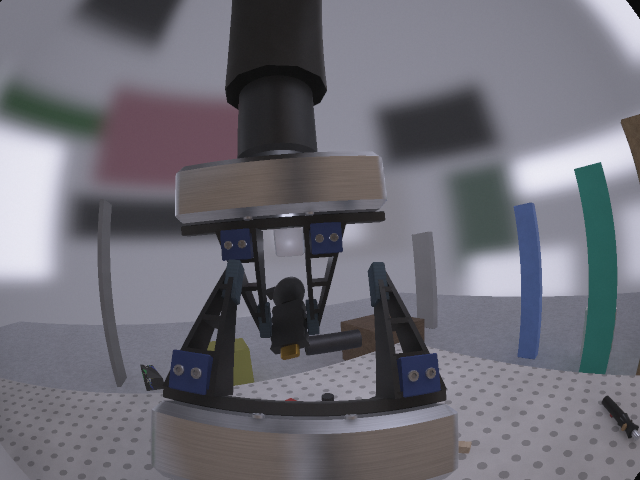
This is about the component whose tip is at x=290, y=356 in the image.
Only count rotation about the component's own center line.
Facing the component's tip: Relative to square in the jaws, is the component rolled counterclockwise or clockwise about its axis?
counterclockwise
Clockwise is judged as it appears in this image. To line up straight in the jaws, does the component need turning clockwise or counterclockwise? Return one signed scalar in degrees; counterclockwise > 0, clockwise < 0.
-18
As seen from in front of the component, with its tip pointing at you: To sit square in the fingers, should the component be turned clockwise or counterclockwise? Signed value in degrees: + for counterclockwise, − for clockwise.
-18
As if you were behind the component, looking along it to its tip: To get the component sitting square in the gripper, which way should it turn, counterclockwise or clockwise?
counterclockwise
